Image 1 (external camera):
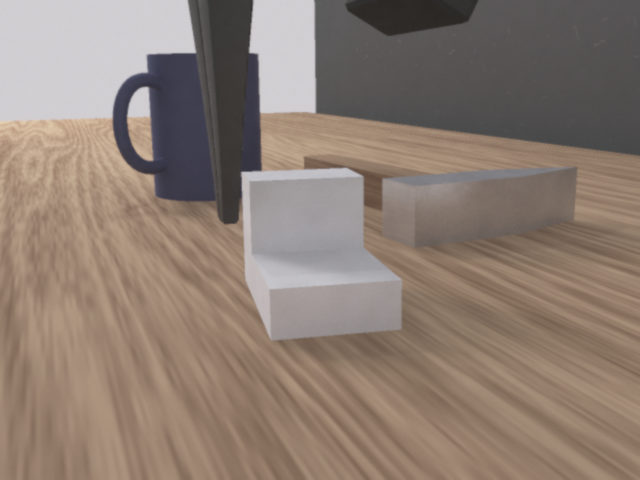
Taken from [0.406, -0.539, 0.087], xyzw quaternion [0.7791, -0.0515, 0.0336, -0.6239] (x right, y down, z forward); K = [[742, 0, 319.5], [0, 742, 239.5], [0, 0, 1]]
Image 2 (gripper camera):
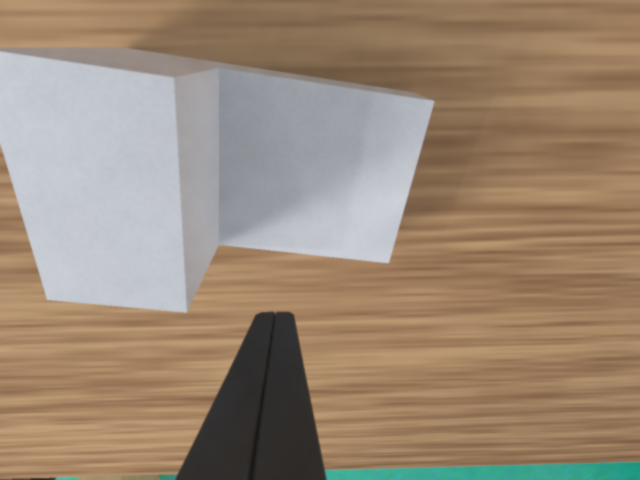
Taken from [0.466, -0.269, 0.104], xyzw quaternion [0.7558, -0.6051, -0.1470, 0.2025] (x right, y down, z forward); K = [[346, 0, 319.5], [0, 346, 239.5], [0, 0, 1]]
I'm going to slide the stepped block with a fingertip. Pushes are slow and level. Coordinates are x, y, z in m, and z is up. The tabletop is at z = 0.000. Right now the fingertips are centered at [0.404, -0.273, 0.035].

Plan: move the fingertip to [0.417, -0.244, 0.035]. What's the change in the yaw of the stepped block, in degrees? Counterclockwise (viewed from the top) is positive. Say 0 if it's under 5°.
-16

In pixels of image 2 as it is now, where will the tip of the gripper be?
[159, 256]

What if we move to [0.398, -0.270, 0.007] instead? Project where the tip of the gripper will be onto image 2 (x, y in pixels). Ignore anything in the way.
[271, 274]

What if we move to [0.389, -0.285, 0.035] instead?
[309, 364]
